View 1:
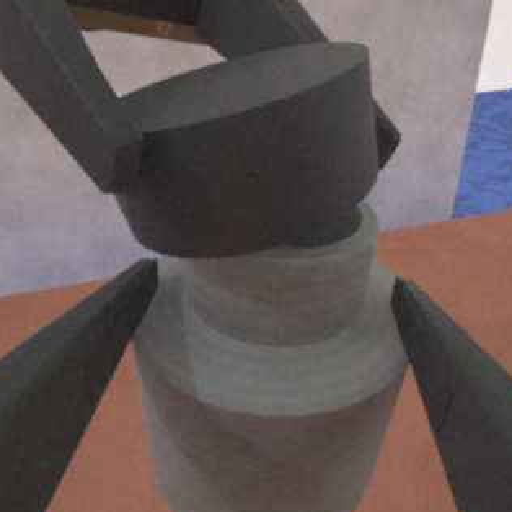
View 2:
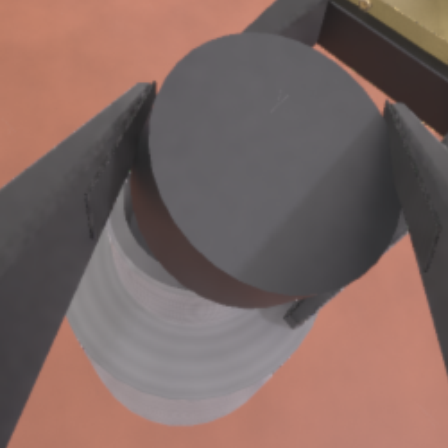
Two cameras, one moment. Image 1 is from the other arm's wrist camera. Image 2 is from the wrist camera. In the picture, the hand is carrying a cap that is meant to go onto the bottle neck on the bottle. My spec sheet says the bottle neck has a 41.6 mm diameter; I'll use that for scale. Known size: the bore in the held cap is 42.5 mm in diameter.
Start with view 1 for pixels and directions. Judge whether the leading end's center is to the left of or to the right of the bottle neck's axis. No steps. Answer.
left

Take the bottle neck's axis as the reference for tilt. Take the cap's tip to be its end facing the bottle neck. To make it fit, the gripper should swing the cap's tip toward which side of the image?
Left

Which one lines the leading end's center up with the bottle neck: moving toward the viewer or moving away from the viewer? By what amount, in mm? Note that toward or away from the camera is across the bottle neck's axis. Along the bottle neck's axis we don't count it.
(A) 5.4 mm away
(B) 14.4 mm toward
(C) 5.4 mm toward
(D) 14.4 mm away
A

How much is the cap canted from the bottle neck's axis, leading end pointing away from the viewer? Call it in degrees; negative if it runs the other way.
2.6
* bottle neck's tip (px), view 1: [280, 207]
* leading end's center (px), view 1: [251, 186]
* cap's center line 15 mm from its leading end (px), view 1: [230, 106]
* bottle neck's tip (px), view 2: [205, 192]
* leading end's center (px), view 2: [246, 180]
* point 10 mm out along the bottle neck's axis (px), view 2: [208, 167]
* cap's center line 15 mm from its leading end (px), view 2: [276, 152]
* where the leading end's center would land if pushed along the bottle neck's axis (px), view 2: [242, 195]
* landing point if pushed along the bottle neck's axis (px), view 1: [250, 217]

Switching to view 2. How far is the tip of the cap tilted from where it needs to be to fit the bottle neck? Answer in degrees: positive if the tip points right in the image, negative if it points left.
-14.5°
